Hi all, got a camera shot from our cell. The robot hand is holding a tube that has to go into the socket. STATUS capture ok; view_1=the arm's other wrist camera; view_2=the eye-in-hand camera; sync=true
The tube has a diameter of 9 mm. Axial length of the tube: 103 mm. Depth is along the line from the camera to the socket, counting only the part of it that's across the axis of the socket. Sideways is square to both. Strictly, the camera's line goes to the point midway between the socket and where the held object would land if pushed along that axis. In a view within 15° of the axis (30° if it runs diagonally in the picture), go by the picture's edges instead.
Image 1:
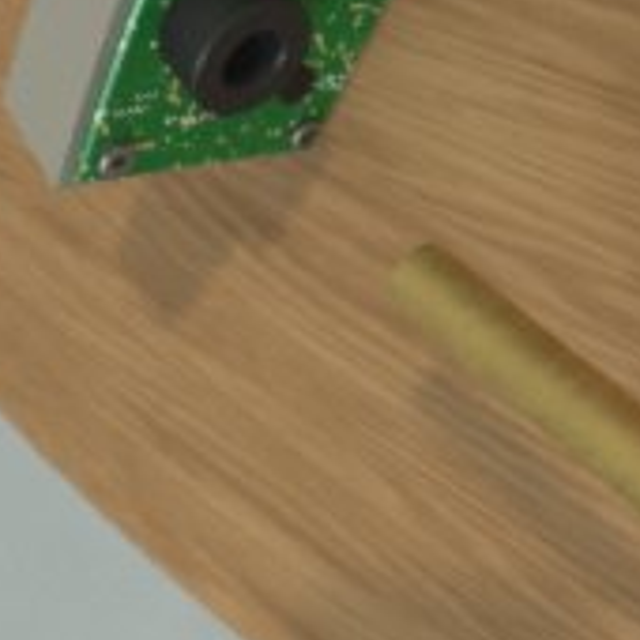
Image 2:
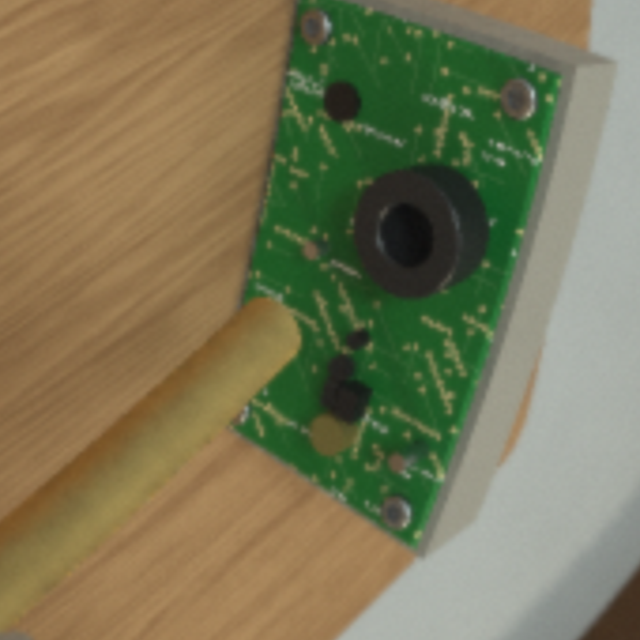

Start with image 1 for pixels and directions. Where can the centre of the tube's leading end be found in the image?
(420, 276)
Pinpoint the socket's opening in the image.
(254, 61)
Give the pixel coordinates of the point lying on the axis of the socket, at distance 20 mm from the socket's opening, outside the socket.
(330, 151)
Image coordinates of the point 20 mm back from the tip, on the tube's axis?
(528, 367)
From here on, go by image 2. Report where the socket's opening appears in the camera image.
(404, 235)
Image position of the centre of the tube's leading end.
(270, 329)
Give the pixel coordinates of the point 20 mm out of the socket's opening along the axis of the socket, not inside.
(339, 256)
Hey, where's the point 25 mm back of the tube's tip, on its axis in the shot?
(159, 435)
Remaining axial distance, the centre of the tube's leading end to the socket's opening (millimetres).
45.4 mm
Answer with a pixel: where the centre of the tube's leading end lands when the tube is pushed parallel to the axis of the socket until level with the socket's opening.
(433, 267)
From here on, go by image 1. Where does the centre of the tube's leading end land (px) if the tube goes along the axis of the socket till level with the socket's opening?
(226, 47)
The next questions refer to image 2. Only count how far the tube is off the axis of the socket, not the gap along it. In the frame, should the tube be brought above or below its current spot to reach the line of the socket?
Above
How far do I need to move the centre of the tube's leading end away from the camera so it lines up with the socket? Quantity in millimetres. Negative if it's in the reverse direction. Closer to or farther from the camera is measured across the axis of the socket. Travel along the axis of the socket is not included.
3.3
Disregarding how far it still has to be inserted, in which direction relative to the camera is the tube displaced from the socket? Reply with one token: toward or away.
toward
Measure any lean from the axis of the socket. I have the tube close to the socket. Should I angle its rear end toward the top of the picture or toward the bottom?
Top
